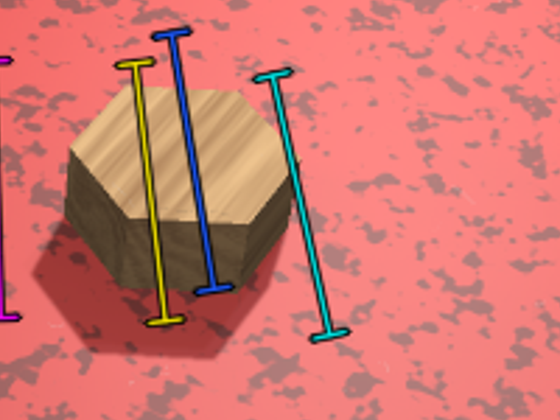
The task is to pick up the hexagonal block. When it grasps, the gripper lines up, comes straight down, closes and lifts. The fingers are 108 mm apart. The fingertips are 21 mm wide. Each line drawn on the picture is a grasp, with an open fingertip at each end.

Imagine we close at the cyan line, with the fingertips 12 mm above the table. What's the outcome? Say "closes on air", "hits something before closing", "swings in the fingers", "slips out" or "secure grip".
slips out
